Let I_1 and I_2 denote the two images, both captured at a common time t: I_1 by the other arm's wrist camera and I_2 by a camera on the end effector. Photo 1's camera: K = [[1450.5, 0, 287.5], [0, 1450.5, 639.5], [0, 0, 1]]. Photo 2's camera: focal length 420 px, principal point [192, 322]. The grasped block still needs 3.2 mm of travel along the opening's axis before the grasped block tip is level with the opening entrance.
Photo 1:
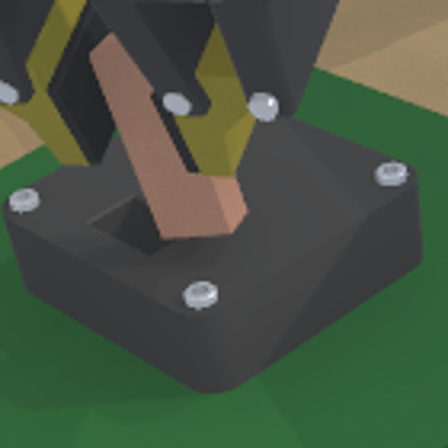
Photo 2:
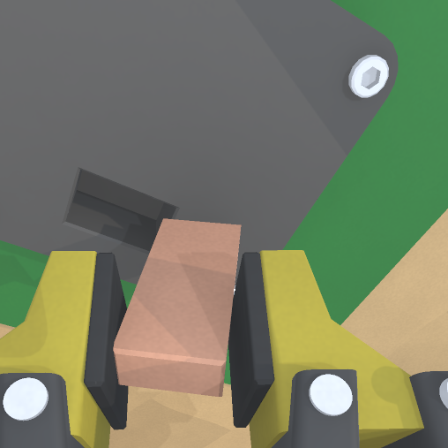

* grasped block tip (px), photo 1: [205, 227]
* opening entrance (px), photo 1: [141, 224]
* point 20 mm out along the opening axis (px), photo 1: [119, 128]
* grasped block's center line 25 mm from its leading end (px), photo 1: [157, 101]
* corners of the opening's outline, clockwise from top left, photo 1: [88, 222], [133, 195], [195, 226], [149, 254]
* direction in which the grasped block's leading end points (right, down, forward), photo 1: [0.30, 0.70, 0.65]
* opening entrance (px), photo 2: [120, 215]
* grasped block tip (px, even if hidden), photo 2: [201, 237]
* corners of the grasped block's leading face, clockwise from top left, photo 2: [166, 219], [238, 225], [235, 254], [167, 247]
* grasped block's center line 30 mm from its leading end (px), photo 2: [176, 342]
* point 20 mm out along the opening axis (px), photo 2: [111, 275]
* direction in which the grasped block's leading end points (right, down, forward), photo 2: [0.14, -0.66, 0.74]
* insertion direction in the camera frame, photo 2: [-0.05, -0.67, 0.74]
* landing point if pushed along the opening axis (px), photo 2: [200, 229]
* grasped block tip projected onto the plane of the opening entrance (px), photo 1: [208, 242]
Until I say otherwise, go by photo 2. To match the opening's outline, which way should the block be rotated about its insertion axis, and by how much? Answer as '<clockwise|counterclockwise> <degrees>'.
clockwise 24
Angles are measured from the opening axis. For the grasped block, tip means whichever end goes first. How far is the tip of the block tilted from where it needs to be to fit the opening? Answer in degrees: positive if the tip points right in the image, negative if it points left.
+11°
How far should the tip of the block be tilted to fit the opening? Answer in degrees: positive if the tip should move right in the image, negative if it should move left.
-11°
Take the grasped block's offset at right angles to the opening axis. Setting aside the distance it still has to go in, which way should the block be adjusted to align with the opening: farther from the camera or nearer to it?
Nearer
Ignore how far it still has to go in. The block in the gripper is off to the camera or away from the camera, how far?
Away from the camera, 2 mm.
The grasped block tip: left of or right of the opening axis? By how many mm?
right, 16 mm
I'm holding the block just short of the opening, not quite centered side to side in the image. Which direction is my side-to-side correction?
Leftward.
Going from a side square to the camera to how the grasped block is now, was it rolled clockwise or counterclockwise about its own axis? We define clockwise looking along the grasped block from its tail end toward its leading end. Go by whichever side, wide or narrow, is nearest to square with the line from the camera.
counterclockwise
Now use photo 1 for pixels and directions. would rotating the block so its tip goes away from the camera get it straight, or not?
yes
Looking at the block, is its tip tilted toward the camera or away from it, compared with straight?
toward
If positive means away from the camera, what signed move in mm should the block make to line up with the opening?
+11 mm
